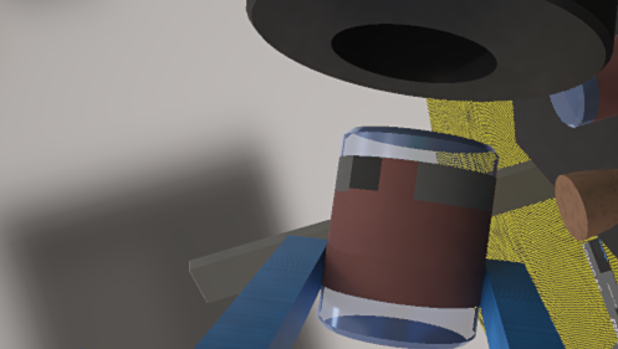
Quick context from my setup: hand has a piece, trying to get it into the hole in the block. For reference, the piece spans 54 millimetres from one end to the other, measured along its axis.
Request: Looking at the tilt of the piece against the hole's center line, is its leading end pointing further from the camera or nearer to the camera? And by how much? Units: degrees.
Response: nearer, 3 degrees

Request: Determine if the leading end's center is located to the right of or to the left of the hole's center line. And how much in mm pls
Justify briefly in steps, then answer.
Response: Leading end at (421, 140), hole at (414, 57)
Gap along the axis ≈ 21.3 mm
Pushed straight in, it lands at (430, 67)
Its miss has a component of 17.8 px to the right
Scale that way ≈ 3.58 px/mm
Offset = 17.8 / 3.58 = 5.0 mm
So: right, 5.0 mm

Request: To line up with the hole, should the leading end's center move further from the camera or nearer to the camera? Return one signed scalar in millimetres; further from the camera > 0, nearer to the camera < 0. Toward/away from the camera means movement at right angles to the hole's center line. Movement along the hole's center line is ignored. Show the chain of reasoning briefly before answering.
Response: Leading end at (421, 140), hole at (414, 57)
Gap along the axis ≈ 21.3 mm
Pushed straight in, it lands at (430, 67)
Its miss has a component of 7.8 px further from the camera
Scale that way ≈ 1.15 px/mm
Offset = 7.8 / 1.15 = 6.8 mm
So: -6.8

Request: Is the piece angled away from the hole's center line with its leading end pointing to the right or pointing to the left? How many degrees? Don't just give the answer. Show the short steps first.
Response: Leading end at (421, 140)
50 mm back along its center line: (397, 317)
If it were straight, that would be at (399, 318)
The difference has a component of 2.0 px to the left
At about 3.61 px/mm, that's 2.0 / 3.61 = 0.6 mm
Its tail end leans asin(0.6 / 50) = 1° that way, so its leading end points to the right
So: right, 1 degree

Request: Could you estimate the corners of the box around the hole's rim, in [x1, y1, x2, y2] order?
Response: [331, 23, 496, 83]

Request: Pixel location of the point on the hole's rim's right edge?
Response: (496, 68)

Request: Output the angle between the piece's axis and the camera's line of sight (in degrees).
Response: 82 degrees

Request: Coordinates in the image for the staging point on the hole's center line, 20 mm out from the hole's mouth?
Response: (405, 129)

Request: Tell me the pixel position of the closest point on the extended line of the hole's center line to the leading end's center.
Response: (404, 134)
